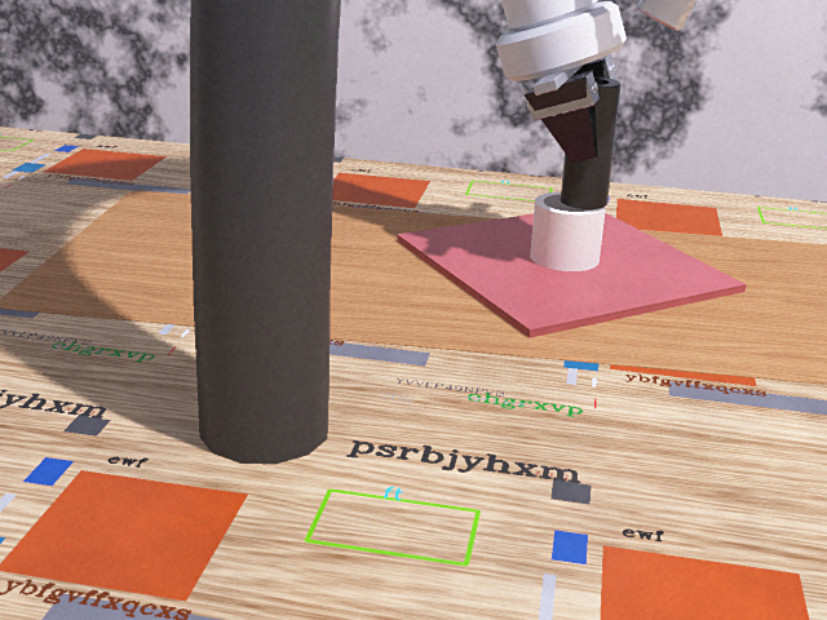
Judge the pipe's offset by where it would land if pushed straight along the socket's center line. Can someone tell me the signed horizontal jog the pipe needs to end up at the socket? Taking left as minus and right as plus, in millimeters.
-8.4 mm
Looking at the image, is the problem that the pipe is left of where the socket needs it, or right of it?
It's right of it.
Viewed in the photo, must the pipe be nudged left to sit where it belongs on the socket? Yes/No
Yes
